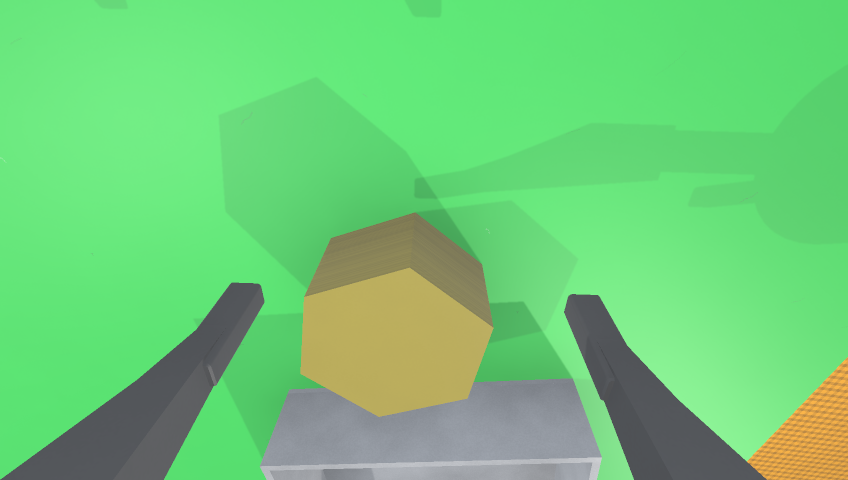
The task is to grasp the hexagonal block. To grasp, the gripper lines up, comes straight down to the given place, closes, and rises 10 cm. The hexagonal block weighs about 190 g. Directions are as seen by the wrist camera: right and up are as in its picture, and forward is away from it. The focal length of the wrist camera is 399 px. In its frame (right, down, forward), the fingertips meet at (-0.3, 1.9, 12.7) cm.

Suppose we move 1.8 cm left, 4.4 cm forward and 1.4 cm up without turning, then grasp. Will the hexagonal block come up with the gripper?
No.

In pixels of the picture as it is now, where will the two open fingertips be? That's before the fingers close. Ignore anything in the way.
(262, 247) and (486, 254)

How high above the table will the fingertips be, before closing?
1.8 cm
